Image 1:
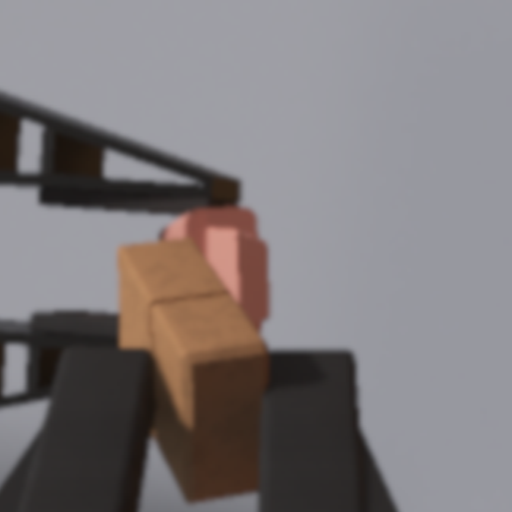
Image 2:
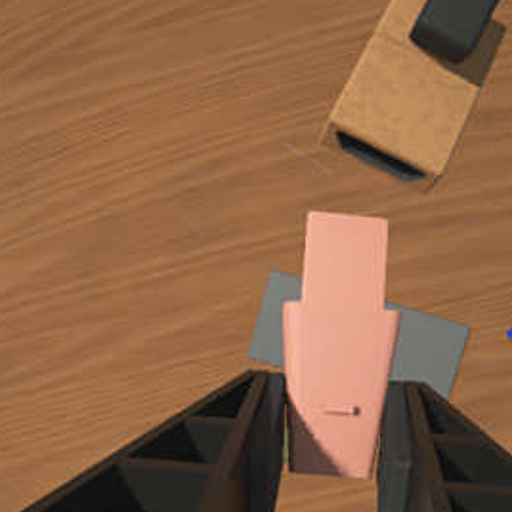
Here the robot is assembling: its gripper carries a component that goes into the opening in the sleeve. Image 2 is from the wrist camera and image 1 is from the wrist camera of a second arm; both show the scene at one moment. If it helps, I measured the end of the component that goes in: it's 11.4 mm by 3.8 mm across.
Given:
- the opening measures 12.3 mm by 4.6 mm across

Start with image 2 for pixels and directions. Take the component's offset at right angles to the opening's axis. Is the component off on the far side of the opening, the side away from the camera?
Yes

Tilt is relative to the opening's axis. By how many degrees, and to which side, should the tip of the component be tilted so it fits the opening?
20.7° to the right

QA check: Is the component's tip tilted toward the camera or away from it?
The tip is tilted 2.1° toward the camera.
